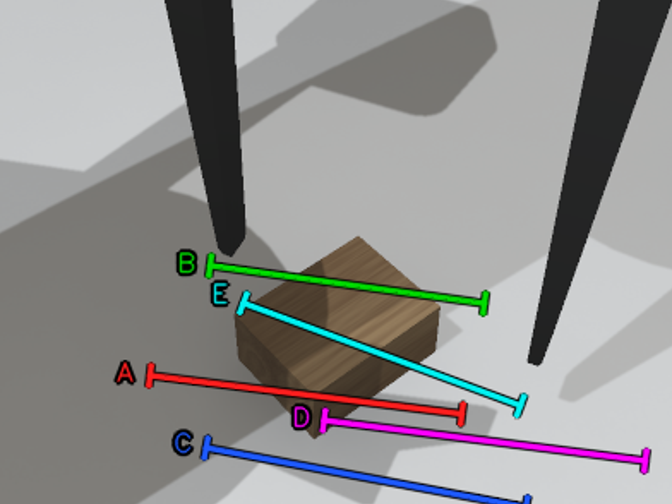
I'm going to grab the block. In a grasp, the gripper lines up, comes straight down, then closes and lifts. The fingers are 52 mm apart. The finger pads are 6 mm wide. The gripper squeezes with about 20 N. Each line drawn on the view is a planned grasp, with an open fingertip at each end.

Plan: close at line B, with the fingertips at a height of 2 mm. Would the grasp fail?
Yes
